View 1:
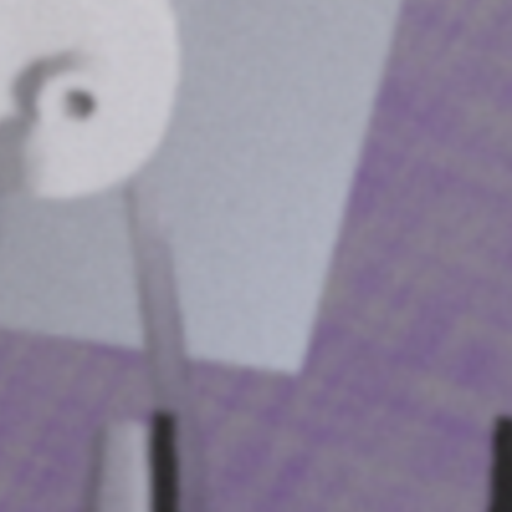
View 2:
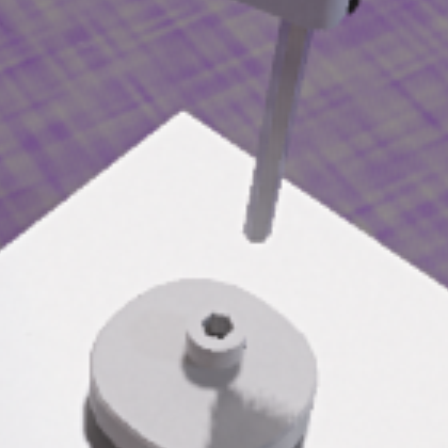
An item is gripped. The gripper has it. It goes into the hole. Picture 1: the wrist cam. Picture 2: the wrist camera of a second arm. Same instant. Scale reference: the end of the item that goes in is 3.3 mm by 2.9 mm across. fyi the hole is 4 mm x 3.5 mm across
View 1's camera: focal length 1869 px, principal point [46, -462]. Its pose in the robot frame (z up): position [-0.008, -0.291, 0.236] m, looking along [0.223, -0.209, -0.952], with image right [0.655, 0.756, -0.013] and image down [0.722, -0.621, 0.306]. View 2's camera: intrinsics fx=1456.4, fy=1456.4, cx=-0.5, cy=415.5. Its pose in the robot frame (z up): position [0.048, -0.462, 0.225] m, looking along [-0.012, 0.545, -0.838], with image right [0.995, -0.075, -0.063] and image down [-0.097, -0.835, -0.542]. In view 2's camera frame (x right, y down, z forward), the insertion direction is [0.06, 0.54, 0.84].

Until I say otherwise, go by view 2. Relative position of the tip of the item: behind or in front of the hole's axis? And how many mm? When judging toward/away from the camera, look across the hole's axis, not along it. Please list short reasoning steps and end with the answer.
View 2: tip at [256, 234], hole at [217, 325]
View 1: tip at [141, 190], hole at [76, 105]
Let g be the gap along the axis, d the offset away from view 2's camera, and s the offset to the right in view 2
s ≈ 3.3 mm
In view 2 it looks 10.8 mm out along the axis: 0.6 g + 0.8 d - 0.01 s = 10.8
In view 1 it looks 7.3 mm out along the axis: 0.57 g - 0.36 d + 0.74 s = 7.3
Solving: g = 11.6 mm, d = 4.9 mm
So: 4.9 mm behind
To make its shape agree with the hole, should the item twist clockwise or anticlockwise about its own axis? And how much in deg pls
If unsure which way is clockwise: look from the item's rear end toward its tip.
Hard to tell from this view: probably between 16 degrees clockwise and 18 degrees anticlockwise. I'd look again from closer, or from another side.
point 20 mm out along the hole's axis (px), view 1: [77, 244]
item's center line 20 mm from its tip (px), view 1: [166, 353]
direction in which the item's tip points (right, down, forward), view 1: [-0.05, -0.32, 0.95]
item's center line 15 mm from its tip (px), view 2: [274, 139]
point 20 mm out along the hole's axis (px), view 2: [228, 216]
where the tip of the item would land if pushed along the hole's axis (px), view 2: [248, 296]
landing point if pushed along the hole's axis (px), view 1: [137, 112]
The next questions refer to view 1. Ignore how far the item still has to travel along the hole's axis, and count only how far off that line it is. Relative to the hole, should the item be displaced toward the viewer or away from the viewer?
Toward the viewer
